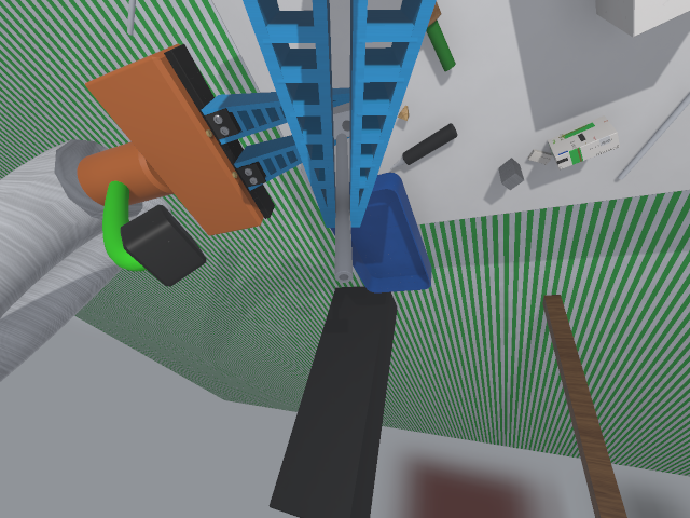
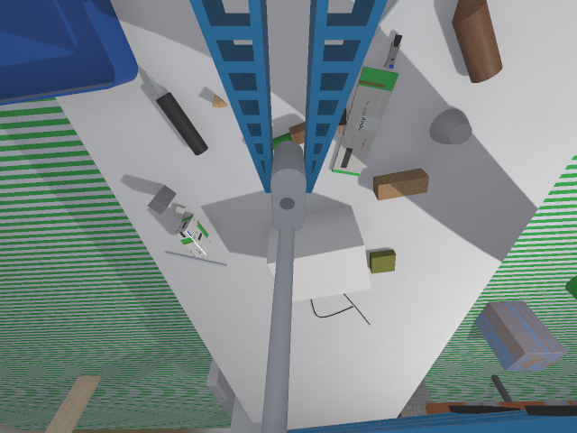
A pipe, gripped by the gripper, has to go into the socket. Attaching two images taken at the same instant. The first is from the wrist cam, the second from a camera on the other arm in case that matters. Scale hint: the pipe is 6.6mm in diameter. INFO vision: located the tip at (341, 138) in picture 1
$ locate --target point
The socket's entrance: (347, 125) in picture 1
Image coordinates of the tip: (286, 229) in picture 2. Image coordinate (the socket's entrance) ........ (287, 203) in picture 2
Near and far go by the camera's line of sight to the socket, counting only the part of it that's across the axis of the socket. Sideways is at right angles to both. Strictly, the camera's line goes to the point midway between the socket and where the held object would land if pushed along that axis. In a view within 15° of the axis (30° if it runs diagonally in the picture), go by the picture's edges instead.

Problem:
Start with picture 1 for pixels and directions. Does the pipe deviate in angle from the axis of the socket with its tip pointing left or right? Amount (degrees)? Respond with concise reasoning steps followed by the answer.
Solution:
Tip at (341, 138)
50 mm back along its center line: (342, 185)
If it were straight, that would be at (322, 185)
The difference has a component of 18.5 px right
At about 2.03 px/mm, that's 18.5 / 2.03 = 9.1 mm
Its rear end leans asin(9.1 / 50) = 10° that way, so its tip points left
=> 10° left
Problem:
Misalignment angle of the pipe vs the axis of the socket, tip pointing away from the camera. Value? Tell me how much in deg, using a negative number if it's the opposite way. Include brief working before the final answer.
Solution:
Tip at (341, 138)
50 mm back along its center line: (342, 185)
If it were straight, that would be at (322, 185)
The difference has a component of 7.2 px closer to the camera
At about 1.66 px/mm, that's 7.2 / 1.66 = 4.3 mm
Its rear end leans asin(4.3 / 50) = 5° that way, so its tip points farther from the camera
=> 5
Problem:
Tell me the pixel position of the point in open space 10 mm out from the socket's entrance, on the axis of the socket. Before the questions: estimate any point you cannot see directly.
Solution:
(344, 132)
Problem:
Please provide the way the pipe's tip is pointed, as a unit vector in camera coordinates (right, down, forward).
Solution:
[-0.01, -0.74, 0.67]
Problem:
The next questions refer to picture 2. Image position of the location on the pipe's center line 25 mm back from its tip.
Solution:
(283, 287)
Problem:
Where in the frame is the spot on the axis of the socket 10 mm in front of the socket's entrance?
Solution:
(287, 217)
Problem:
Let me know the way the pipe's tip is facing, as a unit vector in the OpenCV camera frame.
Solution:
[0.05, -0.78, 0.62]
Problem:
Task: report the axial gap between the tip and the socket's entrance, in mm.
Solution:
17.9
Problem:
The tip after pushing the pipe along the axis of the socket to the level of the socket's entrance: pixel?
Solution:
(287, 203)
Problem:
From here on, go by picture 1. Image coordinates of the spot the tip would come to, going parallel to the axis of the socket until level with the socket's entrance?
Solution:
(347, 125)
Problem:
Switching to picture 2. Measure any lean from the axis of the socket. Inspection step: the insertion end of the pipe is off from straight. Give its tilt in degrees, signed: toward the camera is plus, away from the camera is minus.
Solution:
11°
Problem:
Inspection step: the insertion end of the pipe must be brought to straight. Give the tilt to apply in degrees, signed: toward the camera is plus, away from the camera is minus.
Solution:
-11°
